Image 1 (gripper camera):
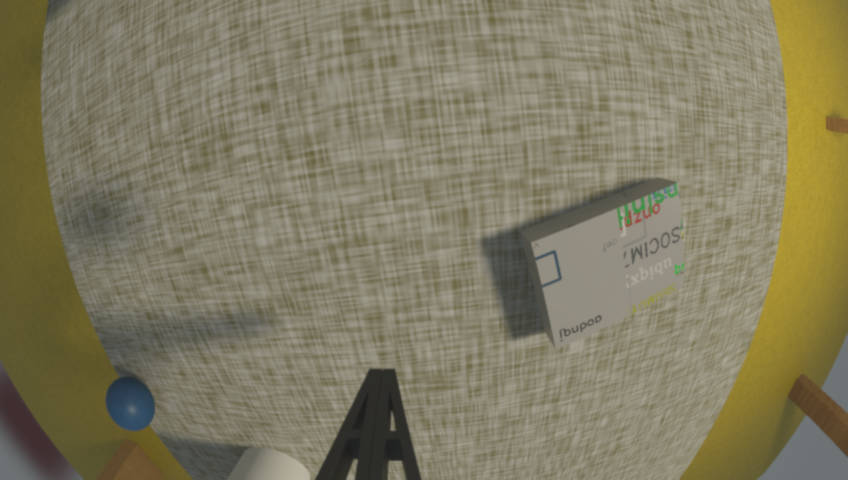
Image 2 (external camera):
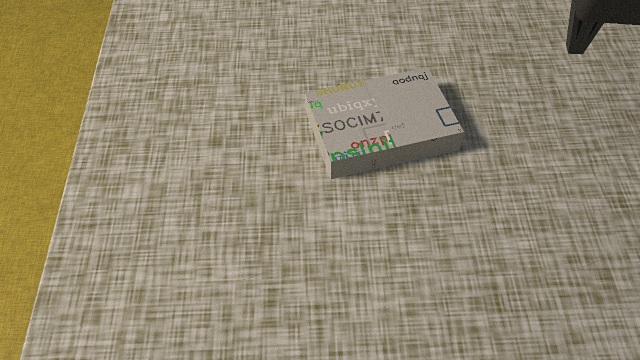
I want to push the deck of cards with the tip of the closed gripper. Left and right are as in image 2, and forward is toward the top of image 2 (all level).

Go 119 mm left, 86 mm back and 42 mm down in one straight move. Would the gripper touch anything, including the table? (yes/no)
no
